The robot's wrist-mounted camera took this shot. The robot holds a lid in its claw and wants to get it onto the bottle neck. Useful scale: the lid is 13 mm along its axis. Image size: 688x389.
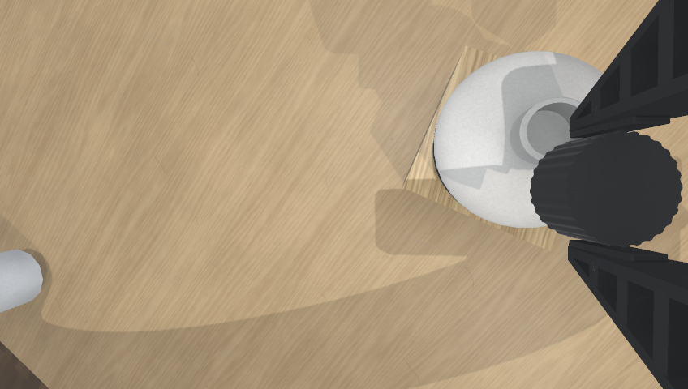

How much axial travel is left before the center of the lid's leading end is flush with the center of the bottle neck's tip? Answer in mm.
8.6 mm
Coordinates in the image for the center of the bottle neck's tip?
[556, 130]
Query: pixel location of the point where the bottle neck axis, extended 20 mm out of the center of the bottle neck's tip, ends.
[593, 117]
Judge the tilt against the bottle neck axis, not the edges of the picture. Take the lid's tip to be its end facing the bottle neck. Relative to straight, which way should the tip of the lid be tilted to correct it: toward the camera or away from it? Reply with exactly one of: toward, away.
away
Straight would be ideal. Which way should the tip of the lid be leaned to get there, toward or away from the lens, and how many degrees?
Away from the lens, 15°
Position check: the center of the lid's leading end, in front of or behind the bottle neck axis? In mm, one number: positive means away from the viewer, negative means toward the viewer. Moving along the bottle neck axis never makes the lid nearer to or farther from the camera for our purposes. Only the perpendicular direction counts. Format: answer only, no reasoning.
0.5
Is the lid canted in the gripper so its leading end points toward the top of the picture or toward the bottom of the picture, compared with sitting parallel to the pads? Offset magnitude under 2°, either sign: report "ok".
ok
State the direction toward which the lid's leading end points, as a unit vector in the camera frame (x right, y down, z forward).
[0.01, -0.02, 1.00]
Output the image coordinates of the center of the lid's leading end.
[578, 189]
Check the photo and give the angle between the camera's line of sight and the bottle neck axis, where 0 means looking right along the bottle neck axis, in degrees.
20°
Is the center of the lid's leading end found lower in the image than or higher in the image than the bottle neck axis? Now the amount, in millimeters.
Lower, 16.5 mm
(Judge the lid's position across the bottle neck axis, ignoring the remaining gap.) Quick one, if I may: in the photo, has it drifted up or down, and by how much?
Down, 16.5 mm
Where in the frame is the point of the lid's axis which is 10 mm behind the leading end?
[611, 189]
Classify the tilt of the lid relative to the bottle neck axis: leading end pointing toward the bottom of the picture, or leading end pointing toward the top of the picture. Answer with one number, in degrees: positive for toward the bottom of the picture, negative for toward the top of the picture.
1
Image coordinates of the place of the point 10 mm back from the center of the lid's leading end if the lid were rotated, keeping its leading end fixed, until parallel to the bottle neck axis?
[599, 191]
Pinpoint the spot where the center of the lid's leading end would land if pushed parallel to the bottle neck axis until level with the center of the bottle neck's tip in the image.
[564, 187]
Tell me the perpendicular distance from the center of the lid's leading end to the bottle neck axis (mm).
16.5 mm
